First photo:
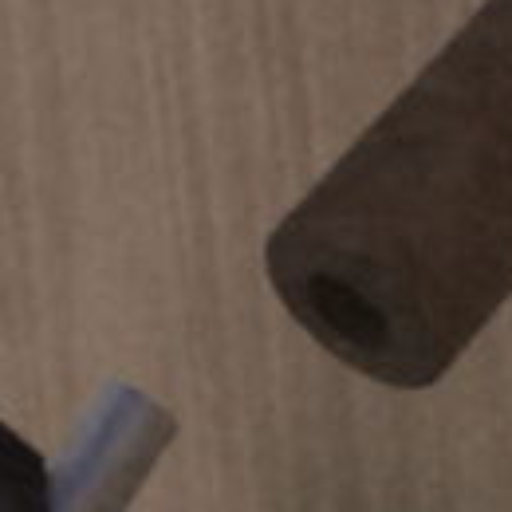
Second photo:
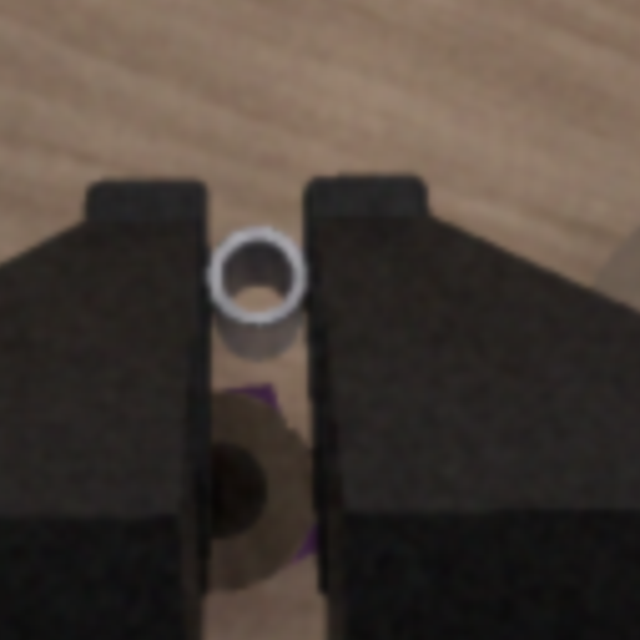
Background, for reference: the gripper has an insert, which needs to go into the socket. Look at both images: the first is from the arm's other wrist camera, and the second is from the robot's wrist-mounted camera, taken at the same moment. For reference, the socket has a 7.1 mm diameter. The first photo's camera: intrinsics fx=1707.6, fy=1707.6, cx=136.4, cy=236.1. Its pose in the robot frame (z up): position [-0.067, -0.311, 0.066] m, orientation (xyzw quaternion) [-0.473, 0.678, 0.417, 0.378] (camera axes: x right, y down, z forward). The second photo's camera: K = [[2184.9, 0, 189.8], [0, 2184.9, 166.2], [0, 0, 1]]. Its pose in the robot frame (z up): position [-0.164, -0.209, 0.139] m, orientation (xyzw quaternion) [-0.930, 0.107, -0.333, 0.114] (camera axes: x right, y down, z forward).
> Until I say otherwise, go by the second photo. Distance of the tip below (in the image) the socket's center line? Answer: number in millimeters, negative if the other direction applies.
-11.4
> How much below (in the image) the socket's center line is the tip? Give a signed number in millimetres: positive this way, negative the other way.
-11.4
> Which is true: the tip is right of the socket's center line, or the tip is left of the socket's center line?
Right
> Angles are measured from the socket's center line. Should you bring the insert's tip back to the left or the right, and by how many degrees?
The left, 9.4°
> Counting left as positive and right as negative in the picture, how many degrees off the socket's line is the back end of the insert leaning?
9.4°
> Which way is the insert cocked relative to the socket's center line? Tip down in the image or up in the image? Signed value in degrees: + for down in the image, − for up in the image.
-0.1
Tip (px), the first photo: (142, 405)
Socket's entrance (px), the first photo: (347, 313)
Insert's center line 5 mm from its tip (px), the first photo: (102, 464)
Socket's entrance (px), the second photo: (220, 490)
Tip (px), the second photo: (258, 318)
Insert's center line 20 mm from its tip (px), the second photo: (257, 280)
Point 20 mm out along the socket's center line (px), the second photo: (265, 478)
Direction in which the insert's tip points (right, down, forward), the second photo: [0.03, 0.18, 0.98]
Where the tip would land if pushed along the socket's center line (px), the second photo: (234, 335)
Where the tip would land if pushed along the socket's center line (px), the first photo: (242, 295)
